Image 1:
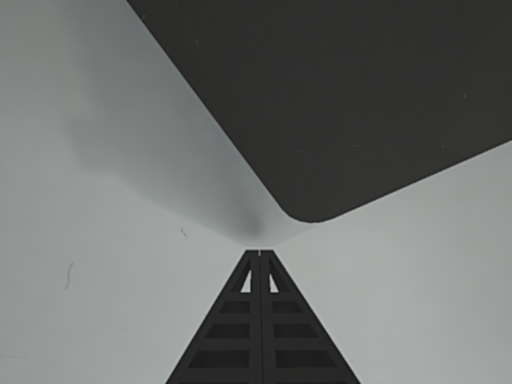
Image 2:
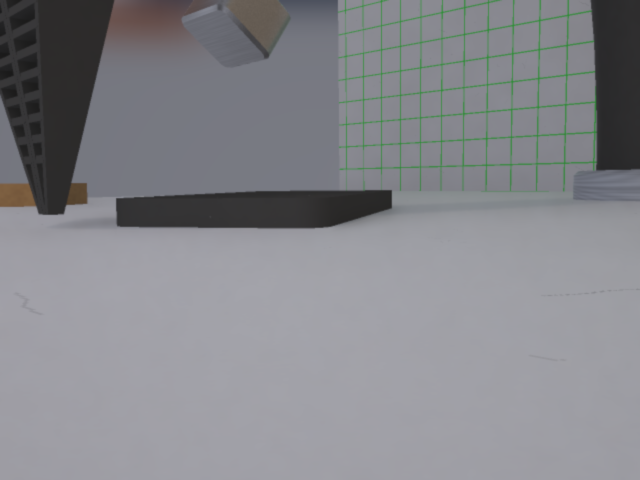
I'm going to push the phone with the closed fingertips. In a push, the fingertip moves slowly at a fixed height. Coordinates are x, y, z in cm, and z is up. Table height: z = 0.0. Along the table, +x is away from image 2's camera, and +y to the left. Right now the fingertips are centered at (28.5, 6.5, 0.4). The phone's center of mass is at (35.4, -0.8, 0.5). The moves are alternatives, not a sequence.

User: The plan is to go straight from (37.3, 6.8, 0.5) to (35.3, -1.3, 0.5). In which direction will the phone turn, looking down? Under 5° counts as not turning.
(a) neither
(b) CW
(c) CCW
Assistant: a

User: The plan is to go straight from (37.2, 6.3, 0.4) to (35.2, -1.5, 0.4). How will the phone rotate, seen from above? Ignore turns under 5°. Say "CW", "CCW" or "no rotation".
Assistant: no rotation

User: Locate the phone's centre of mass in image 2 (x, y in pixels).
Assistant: (283, 204)
